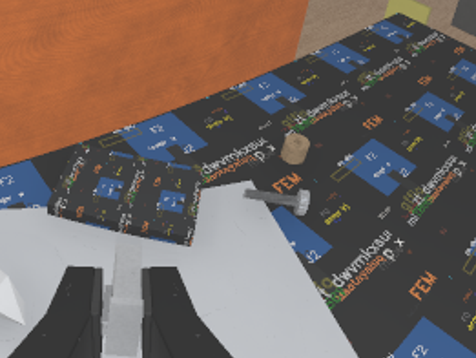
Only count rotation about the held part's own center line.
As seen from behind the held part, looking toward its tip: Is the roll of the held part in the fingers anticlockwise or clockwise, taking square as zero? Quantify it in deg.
clockwise, 5°

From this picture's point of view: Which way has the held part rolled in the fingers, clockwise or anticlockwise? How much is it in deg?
clockwise, 5°
